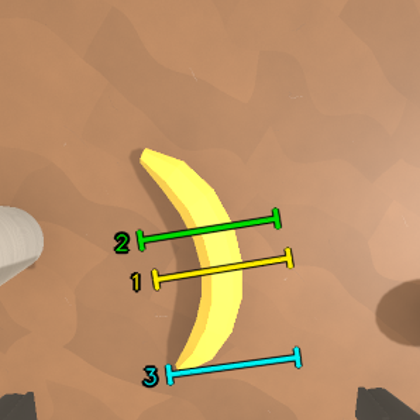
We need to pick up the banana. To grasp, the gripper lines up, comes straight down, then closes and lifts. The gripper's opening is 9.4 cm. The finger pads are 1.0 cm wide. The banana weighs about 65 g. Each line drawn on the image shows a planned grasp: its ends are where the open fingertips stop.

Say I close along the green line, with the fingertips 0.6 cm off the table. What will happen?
It's held firmly, and lifts cleanly.
